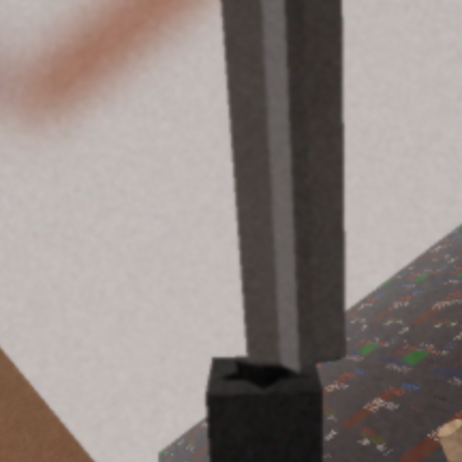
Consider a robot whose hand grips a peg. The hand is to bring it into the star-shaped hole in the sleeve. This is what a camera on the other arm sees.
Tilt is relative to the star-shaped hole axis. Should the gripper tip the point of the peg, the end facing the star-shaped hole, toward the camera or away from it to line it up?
Toward the camera
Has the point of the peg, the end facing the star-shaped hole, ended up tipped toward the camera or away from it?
Away from it
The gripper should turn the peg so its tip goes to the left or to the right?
So the tip goes to the left.
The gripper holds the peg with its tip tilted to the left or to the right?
The tip is tilted to the right.
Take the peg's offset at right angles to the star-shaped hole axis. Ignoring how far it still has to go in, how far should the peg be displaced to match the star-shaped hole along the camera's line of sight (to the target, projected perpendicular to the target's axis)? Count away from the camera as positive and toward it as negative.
+3.6 mm
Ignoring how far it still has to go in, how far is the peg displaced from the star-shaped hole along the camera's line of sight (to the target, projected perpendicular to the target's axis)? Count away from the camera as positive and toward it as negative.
-3.6 mm
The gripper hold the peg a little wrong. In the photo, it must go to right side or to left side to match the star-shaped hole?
Left side
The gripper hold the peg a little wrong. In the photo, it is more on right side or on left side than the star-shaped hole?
Right side
